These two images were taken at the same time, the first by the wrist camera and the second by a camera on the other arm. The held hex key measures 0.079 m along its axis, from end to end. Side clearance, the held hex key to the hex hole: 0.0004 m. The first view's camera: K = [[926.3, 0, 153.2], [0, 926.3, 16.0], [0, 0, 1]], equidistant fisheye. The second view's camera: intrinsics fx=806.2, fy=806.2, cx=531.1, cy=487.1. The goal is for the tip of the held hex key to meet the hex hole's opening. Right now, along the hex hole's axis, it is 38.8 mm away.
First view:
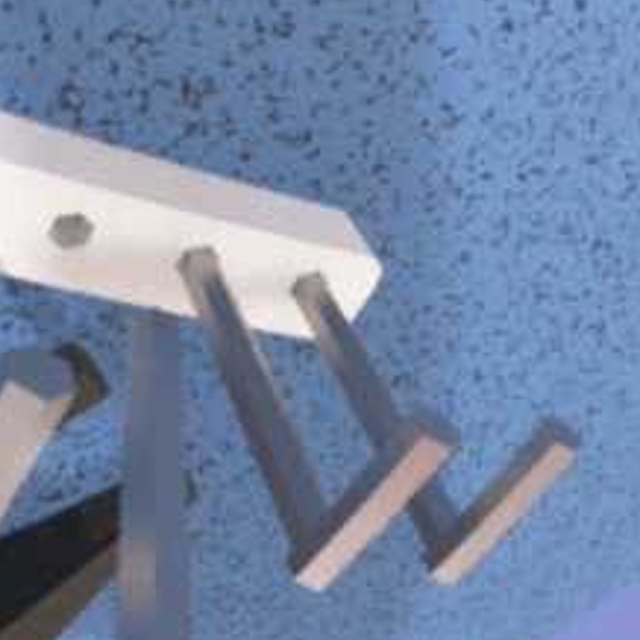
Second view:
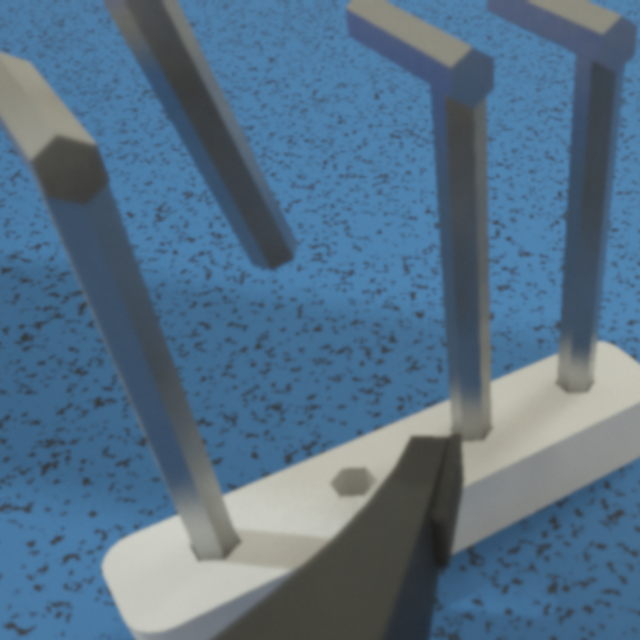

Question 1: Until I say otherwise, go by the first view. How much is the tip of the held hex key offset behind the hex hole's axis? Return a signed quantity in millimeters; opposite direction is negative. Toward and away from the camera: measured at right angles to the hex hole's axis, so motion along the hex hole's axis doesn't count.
-11.1
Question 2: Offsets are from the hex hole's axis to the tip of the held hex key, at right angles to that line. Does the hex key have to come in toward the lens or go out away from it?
out
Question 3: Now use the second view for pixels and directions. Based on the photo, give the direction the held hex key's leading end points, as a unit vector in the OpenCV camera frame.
[0.17, 0.57, 0.80]
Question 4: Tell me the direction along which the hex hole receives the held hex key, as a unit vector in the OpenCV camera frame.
[-0.02, 0.70, 0.72]
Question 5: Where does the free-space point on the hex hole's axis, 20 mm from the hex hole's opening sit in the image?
(336, 395)
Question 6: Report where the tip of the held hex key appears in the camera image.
(276, 256)
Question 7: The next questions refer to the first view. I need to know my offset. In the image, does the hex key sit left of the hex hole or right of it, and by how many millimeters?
Right of it, 7.8 mm
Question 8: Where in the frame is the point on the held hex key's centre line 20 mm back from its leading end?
(153, 430)
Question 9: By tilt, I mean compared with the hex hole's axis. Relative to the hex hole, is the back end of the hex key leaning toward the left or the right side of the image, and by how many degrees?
Toward the left side, 11.7 degrees
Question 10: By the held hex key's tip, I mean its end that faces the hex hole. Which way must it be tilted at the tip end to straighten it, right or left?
left
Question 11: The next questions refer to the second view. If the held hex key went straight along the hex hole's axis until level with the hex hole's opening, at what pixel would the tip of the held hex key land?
(318, 440)
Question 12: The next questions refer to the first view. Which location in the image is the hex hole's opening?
(71, 231)
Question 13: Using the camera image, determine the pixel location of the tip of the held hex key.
(153, 326)
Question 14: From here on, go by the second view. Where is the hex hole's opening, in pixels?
(353, 481)
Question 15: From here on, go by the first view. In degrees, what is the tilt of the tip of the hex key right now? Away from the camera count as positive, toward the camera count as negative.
+8.3°
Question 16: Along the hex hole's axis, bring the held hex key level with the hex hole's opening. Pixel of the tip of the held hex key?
(101, 168)
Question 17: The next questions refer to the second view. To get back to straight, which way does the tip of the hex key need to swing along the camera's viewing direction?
Toward the camera
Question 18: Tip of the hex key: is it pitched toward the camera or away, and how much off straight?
Away, 5.1°
